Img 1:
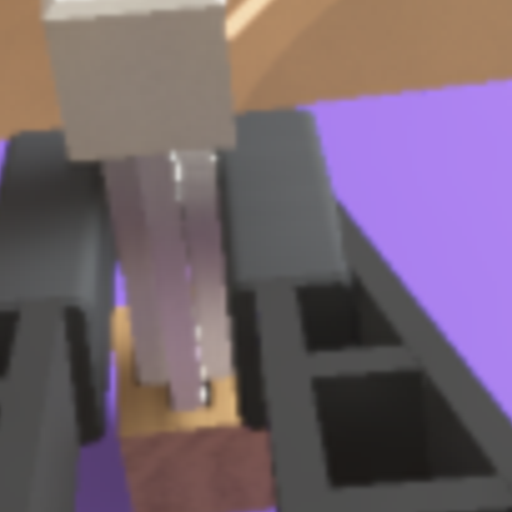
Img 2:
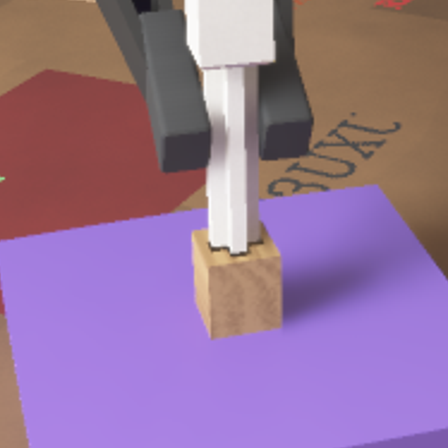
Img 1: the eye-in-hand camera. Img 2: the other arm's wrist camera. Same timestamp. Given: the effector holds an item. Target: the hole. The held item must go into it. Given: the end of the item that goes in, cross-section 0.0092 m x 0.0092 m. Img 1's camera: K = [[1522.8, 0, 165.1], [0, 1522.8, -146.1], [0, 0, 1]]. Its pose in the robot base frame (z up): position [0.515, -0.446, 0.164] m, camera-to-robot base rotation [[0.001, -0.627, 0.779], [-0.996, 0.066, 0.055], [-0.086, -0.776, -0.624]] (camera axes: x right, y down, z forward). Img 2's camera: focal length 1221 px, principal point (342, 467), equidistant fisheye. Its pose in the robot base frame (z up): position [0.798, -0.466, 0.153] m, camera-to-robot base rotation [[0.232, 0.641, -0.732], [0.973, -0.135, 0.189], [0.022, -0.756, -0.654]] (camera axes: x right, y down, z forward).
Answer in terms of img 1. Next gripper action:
Turn the item 2° anticlockwise, as seen from its rear end. Shift the item 0.8 mm further from the camera. Then push it straight in.
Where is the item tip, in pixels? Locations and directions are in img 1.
(187, 367)
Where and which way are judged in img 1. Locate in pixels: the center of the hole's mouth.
(187, 361)
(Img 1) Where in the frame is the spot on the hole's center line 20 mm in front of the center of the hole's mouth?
(169, 231)
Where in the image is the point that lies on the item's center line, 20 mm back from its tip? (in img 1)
(170, 237)
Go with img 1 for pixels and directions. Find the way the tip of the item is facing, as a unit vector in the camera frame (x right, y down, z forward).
[0.09, 0.78, 0.62]
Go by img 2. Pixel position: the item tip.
(234, 240)
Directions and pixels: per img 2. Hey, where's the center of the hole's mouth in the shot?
(235, 242)
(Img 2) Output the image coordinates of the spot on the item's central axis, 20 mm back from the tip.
(232, 146)
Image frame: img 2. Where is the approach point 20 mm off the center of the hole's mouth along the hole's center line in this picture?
(232, 148)
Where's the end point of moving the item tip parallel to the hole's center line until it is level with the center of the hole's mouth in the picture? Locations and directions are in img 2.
(234, 240)
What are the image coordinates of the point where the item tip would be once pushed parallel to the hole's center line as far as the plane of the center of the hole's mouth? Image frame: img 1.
(187, 368)
